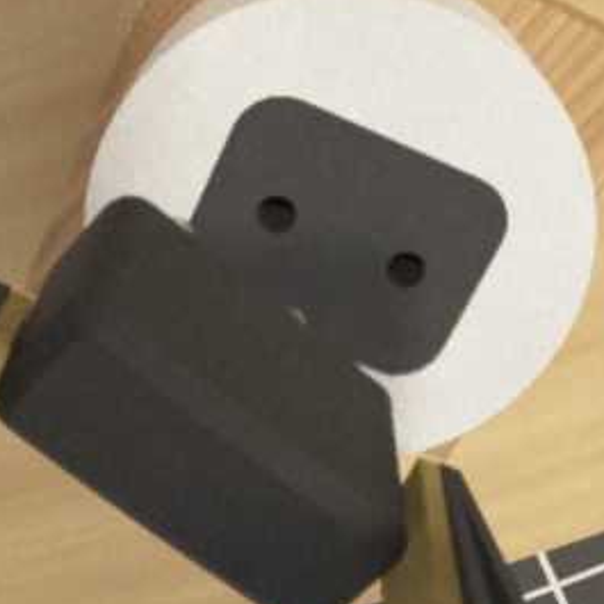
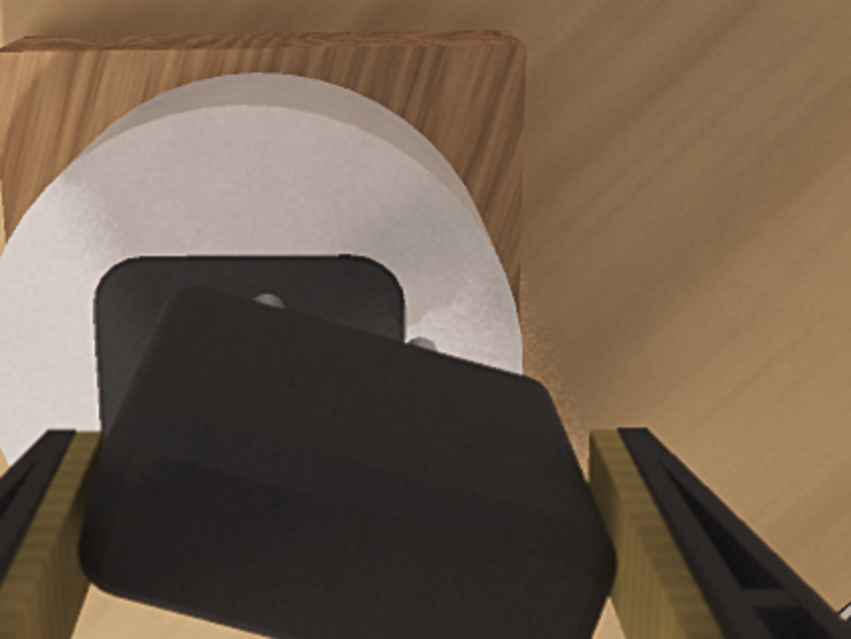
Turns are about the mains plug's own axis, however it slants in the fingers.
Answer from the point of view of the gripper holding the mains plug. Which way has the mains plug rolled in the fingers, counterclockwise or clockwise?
Clockwise
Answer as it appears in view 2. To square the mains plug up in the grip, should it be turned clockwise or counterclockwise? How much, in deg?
17° counterclockwise
